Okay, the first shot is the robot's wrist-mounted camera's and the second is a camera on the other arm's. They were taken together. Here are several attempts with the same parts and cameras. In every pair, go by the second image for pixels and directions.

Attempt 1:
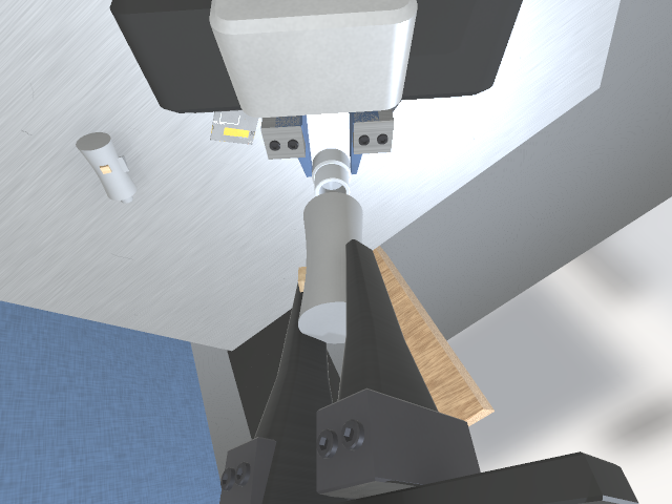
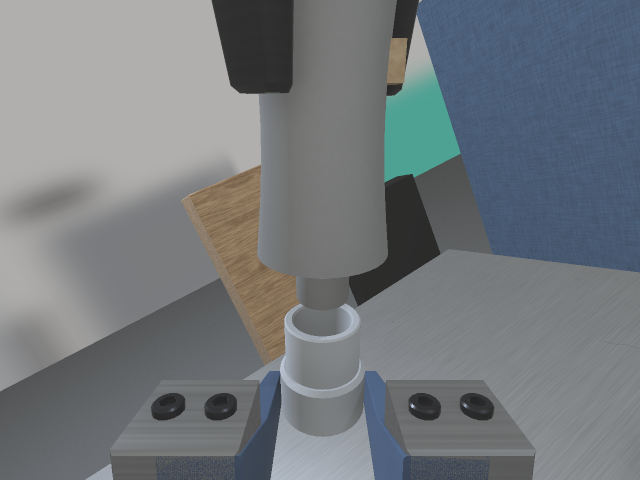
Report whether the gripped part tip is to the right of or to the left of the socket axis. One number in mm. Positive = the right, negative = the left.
0.0
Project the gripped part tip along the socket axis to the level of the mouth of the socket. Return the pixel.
(322, 317)
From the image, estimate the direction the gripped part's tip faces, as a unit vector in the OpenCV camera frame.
[0.00, 0.94, 0.34]
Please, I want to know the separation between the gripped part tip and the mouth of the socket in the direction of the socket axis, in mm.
5.6 mm

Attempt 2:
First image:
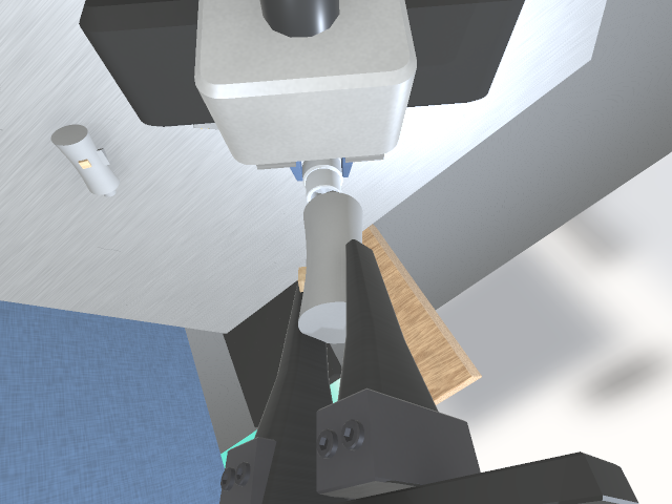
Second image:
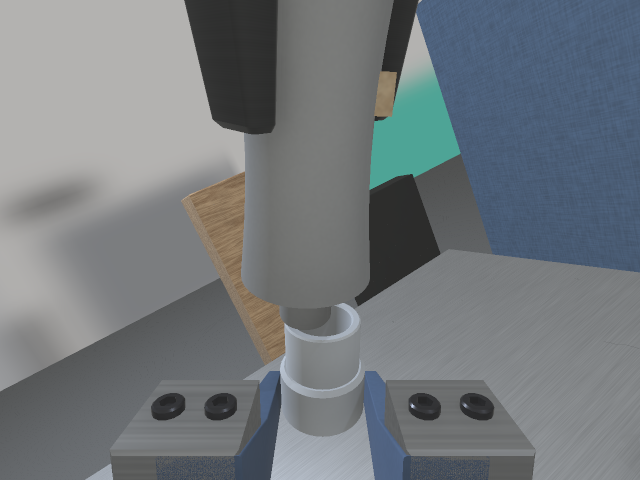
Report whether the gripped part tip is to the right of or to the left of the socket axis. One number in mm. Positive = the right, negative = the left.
-4.1
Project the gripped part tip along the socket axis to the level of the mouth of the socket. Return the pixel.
(305, 317)
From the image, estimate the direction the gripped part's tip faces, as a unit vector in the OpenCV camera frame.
[-0.04, 0.91, 0.41]
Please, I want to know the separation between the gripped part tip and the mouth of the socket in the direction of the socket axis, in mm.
0.9 mm

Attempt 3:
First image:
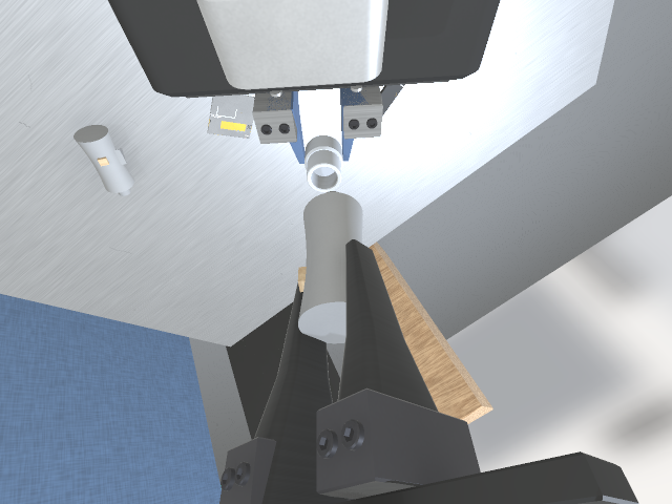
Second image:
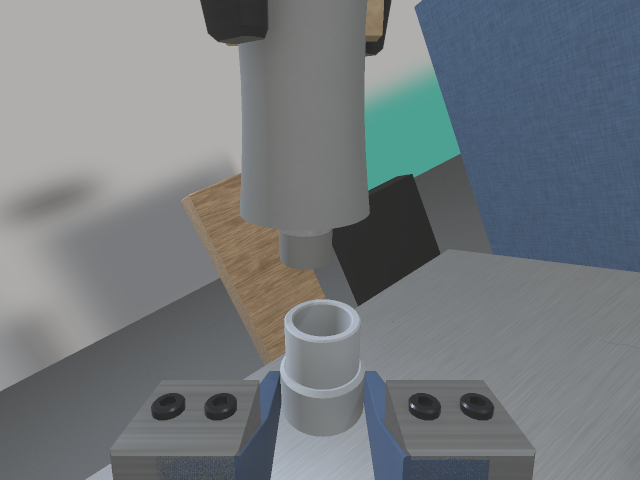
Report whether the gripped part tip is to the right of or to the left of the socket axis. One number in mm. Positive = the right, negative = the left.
-3.8
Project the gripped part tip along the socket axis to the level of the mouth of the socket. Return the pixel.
(306, 310)
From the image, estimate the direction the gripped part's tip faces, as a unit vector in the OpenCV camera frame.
[0.00, 0.94, 0.34]
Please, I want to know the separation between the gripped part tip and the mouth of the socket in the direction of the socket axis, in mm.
13.7 mm
